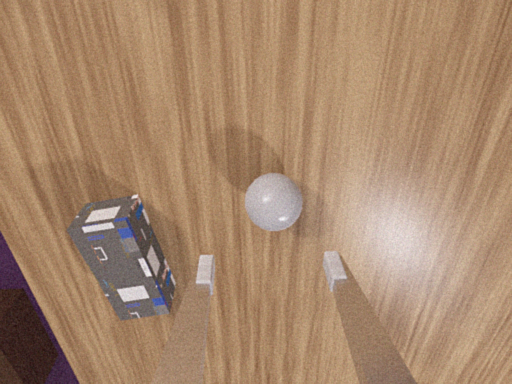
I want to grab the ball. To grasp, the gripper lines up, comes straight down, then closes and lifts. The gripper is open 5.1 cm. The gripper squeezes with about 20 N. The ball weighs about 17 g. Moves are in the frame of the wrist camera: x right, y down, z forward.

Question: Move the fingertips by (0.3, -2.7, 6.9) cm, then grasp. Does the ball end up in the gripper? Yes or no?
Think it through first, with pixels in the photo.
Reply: Open fingertips: (231, 199) and (307, 197)
Their height above the table: 1.2 cm
Way in: clear.
The fingers overlap it by 2.6 cm from their tips.
Width at the pads: 3.7 cm
Once gripped, the pads press on it head-on.
Weight: about 17 g
Center of mass: (273, 201), 0.2 cm horizontally from the middle of where it's gripped
The pads can hold that.
Answer: Yes

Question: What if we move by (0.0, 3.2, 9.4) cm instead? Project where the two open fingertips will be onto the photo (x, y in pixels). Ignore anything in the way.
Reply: (230, 278) and (298, 276)

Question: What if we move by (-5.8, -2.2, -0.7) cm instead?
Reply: (82, 215) and (197, 212)
